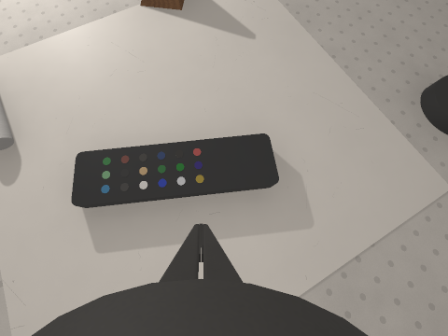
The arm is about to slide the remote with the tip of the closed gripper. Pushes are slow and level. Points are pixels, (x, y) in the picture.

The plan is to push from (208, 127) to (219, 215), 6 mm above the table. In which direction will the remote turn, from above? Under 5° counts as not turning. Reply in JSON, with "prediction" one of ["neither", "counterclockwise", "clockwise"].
{"prediction": "clockwise"}
